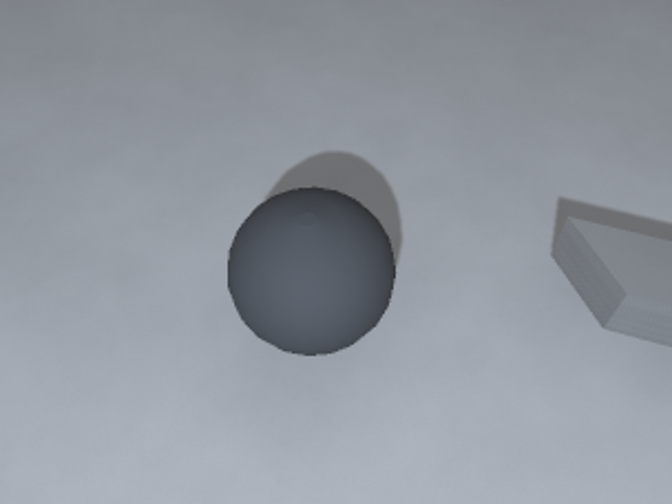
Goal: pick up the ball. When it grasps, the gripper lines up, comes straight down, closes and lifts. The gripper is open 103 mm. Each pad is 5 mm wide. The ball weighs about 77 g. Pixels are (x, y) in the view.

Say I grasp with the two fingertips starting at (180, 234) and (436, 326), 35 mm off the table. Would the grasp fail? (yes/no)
no
